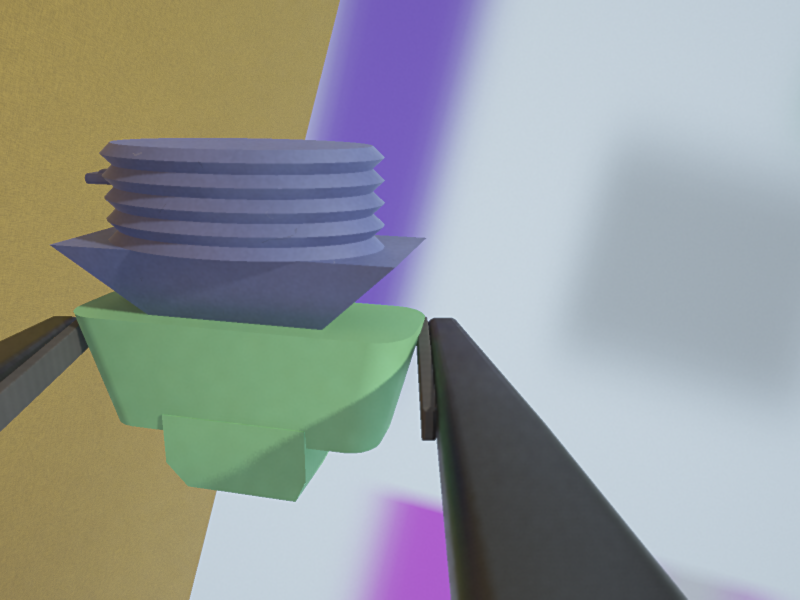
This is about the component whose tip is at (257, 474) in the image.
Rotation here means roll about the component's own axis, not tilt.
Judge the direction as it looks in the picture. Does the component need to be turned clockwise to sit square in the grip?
No
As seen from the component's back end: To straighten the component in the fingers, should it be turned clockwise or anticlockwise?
Anticlockwise
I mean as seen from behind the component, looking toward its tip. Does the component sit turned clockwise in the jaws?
Yes
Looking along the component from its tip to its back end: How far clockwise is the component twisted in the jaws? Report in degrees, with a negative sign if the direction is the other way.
-14
